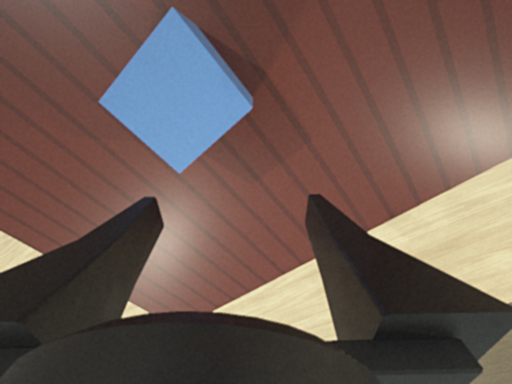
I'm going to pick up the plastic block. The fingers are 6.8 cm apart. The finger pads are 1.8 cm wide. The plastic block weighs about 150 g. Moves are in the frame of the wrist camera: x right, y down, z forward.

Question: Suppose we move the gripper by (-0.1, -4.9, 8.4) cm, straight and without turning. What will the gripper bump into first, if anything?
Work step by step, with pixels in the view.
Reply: Path of the gripper's tip: (233, 210) to (242, 145)
Height above the table: 9.2 cm to -0.5 cm
After 4.5 cm, a finger hits the plastic block at (184, 161).
Answer: The plastic block
